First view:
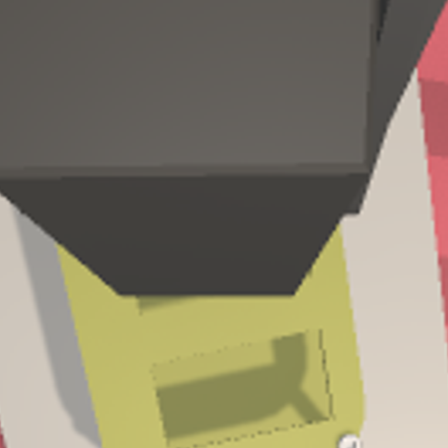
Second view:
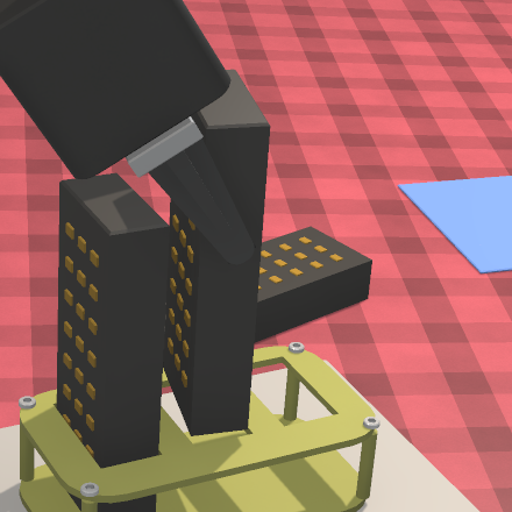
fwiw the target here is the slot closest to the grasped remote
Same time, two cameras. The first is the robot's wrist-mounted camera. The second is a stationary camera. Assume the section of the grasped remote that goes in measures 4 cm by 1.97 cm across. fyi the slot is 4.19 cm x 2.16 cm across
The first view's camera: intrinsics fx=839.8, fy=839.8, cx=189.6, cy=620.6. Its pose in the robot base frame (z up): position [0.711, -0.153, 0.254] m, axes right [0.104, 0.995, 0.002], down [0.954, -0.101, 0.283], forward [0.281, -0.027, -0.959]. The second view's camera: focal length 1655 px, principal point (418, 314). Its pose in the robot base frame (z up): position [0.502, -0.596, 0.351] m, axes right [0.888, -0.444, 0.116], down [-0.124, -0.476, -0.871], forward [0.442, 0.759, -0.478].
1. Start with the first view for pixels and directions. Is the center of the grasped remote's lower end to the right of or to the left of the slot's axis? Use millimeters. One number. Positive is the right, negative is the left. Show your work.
Tip at (207, 251), slot at (216, 247)
Gap along the axis ≈ 4.8 mm
Pushed straight in, it lands at (207, 254)
Its miss has a component of 9.8 px to the left
Scale that way ≈ 4.25 px/mm
Offset = 9.8 / 4.25 = 2.3 mm
Answer: -2.3

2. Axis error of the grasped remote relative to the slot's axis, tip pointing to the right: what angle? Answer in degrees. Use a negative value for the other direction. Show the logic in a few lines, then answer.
Tip at (207, 251)
50 mm back along its center line: (198, 204)
If it were straight, that would be at (213, 211)
The difference has a component of 15.0 px to the left
At about 5.78 px/mm, that's 15.0 / 5.78 = 2.6 mm
Its back end leans asin(2.6 / 50) = 3° that way, so its tip points to the right
Answer: +3

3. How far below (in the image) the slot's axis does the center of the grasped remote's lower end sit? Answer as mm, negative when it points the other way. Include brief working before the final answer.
Tip at (207, 251), slot at (216, 247)
Gap along the axis ≈ 4.8 mm
Pushed straight in, it lands at (207, 254)
Its miss has a component of 7.5 px toward the bottom of the picture
Scale that way ≈ 4.61 px/mm
Offset = 7.5 / 4.61 = 1.6 mm
Answer: +1.6

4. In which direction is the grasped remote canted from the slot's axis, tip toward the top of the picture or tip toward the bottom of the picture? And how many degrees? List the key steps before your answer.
Tip at (207, 251)
50 mm back along its center line: (198, 204)
If it were straight, that would be at (213, 211)
The difference has a component of 6.8 px toward the top of the picture
At about 6.35 px/mm, that's 6.8 / 6.35 = 1.1 mm
Its back end leans asin(1.1 / 50) = 1° that way, so its tip points toward the bottom of the picture
Answer: Down, 1 degree

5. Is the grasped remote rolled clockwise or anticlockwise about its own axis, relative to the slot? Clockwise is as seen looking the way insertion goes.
Clockwise

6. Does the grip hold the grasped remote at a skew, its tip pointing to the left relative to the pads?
No

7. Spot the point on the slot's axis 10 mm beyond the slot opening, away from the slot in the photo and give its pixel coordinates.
(218, 240)

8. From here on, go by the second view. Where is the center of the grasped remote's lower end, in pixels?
(204, 400)

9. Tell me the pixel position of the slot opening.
(197, 408)

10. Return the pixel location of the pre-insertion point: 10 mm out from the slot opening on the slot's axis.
(199, 384)

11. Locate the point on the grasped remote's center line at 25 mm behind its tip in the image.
(208, 339)

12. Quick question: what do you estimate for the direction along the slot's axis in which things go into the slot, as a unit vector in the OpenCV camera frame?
[-0.12, 0.87, 0.48]

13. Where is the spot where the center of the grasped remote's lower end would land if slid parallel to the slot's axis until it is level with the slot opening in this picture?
(204, 412)
